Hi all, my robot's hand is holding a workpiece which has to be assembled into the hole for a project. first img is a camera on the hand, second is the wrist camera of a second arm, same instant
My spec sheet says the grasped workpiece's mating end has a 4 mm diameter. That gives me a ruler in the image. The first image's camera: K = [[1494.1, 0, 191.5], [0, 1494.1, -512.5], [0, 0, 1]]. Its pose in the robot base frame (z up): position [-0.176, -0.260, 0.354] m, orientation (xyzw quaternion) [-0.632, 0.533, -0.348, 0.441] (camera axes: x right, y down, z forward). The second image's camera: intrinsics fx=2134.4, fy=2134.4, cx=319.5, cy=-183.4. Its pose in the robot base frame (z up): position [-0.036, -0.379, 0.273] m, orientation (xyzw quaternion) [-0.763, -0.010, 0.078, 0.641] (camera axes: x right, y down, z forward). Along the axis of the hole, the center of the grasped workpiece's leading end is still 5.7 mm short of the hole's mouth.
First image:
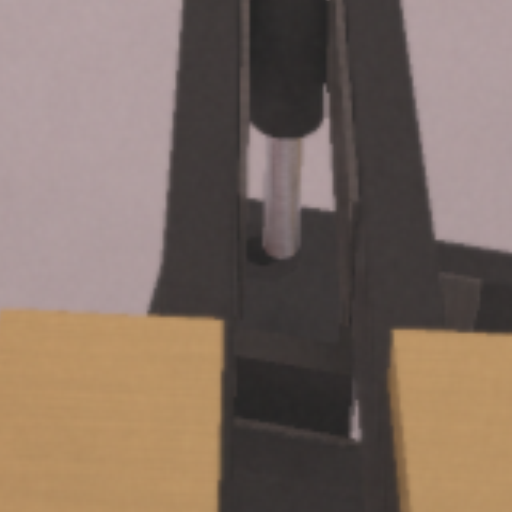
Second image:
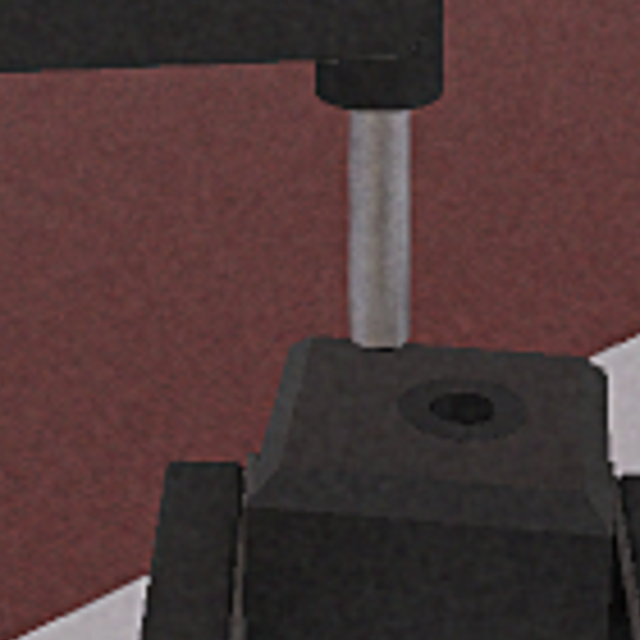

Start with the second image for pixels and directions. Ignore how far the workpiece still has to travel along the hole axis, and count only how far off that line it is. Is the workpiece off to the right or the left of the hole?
It's off to the left.
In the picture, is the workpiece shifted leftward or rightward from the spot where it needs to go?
It's shifted leftward.
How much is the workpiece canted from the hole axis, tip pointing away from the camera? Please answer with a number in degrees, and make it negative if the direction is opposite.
0
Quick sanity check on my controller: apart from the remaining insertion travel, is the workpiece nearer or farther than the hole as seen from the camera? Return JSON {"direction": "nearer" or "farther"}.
{"direction": "nearer"}
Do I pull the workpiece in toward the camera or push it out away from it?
Push it out away from the camera, 2 mm.
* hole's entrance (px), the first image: (261, 250)
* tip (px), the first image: (280, 248)
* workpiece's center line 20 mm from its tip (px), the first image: (285, 96)
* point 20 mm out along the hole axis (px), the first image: (268, 101)
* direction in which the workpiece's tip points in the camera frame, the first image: [-0.01, 0.96, 0.28]
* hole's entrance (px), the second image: (463, 408)
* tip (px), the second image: (379, 343)
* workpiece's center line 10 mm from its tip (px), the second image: (379, 204)
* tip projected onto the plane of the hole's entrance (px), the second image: (376, 420)
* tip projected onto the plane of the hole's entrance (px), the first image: (278, 292)
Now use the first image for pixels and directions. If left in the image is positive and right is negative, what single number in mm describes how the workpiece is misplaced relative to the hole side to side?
-2 mm
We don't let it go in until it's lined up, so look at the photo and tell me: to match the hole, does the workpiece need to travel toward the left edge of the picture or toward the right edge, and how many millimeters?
Toward the left edge, 2 mm
